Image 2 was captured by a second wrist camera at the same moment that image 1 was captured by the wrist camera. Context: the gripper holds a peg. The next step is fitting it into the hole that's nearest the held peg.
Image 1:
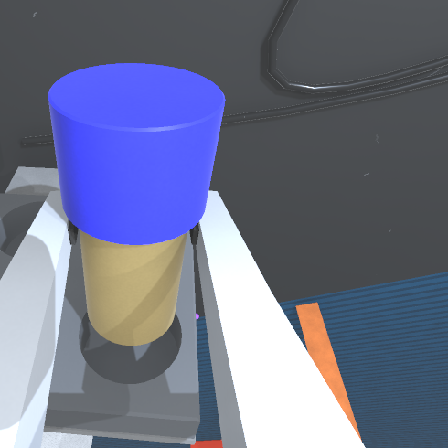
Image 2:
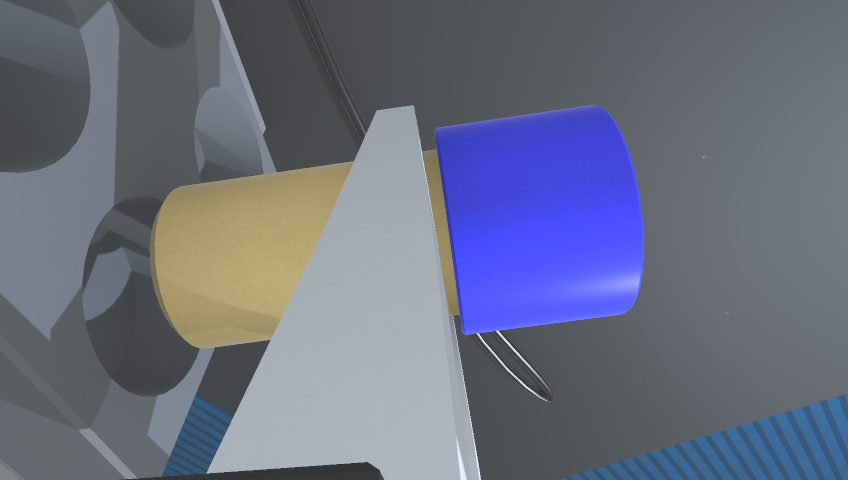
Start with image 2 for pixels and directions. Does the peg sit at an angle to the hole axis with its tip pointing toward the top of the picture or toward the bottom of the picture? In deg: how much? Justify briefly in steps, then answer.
Tip at (189, 268)
50 mm back along its center line: (450, 231)
If it were straight, that would be at (451, 240)
The difference has a component of 9.7 px toward the top of the picture
At about 5.48 px/mm, that's 9.7 / 5.48 = 1.8 mm
Its back end leans asin(1.8 / 50) = 2° that way, so its tip points toward the bottom of the picture
So: Down, 2°
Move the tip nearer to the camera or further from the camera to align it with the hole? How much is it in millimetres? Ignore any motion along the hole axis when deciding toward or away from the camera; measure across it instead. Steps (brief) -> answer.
Image 2: tip at (189, 268), hole at (156, 294)
Image 1: tip at (131, 309), hole at (130, 331)
Let g be the gap along the axis, d the offset away from image 2's camera, and s the offset downward in image 2
s ≈ -4.2 mm
In image 2 it looks 5.9 mm out along the axis: 0.84 g + 0.55 d + 0.01 s = 5.9
In image 1 it looks 0.6 mm across the axis (right is positive): 0.73 d + 0.68 s = 0.6
Solving: g = 4.0 mm, d = 4.7 mm
So: Nearer, 4.7 mm
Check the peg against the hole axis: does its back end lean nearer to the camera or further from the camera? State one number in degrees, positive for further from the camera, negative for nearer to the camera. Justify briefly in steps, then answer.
If it were straight, the peg would be seen about 60° from end-on
It's seen about 64° from end-on
Its back end leans 64 - 60 = 4° further from the camera, so its tip points nearer to the camera
So: 4
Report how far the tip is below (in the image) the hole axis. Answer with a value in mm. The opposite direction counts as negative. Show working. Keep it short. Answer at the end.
Tip at (189, 268), hole at (156, 294)
Gap along the axis ≈ 4.0 mm
Pushed straight in, it lands at (169, 270)
Its miss has a component of 22.5 px toward the top of the picture
Scale that way ≈ 5.38 px/mm
Offset = 22.5 / 5.38 = 4.2 mm
So: -4.2
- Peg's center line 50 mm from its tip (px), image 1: (134, 195)
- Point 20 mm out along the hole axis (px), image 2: (260, 283)
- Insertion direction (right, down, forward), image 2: [-0.99, 0.10, 0.12]
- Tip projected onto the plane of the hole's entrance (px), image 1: (131, 315)
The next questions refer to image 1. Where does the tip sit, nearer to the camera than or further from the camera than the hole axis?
Further
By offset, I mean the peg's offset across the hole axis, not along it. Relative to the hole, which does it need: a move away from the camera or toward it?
toward
